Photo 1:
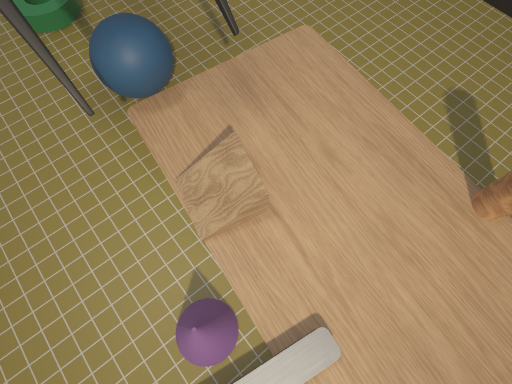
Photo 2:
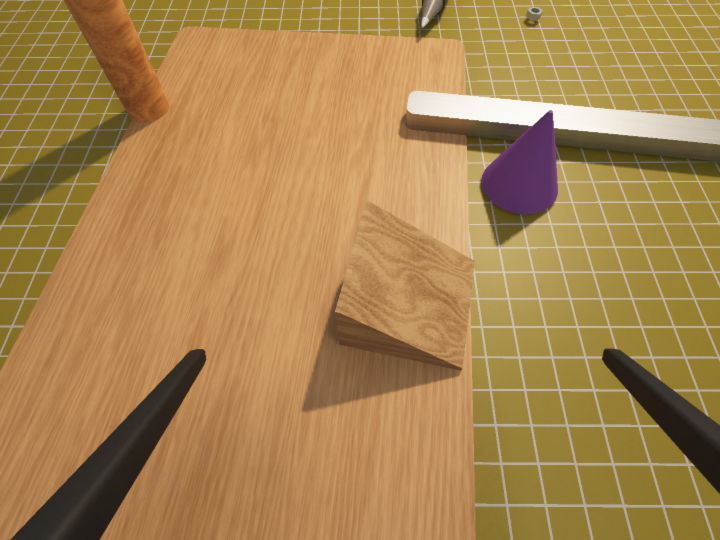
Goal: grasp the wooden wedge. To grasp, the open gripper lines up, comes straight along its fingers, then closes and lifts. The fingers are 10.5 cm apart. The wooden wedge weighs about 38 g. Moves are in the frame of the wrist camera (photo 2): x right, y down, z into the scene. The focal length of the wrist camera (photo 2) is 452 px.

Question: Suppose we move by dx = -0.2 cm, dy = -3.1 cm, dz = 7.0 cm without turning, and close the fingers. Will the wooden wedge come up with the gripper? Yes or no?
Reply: No

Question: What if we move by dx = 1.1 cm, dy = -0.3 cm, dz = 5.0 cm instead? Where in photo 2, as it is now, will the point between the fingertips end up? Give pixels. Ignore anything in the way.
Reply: (418, 322)

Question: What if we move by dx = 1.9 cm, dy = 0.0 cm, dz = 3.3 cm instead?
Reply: (450, 336)

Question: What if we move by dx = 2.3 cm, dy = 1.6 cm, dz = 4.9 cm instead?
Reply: (453, 373)

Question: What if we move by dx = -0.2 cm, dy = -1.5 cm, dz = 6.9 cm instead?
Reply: (383, 288)
